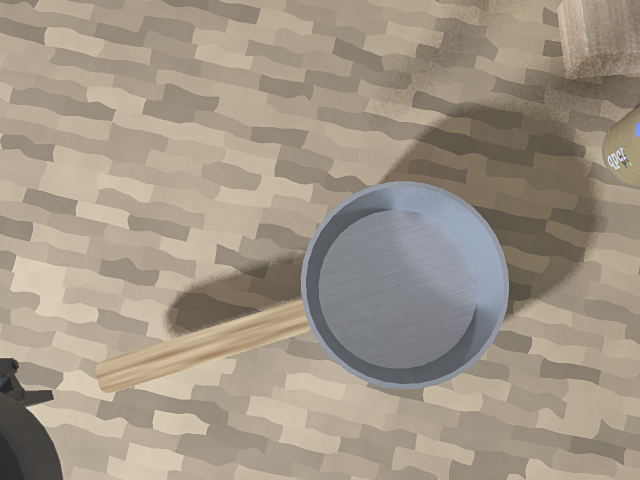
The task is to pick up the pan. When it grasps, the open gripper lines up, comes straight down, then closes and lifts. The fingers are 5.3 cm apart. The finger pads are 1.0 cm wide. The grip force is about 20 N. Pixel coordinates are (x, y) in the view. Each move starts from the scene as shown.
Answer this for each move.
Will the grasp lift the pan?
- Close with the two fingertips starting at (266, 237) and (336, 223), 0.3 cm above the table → No
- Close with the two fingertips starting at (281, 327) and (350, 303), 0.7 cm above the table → No
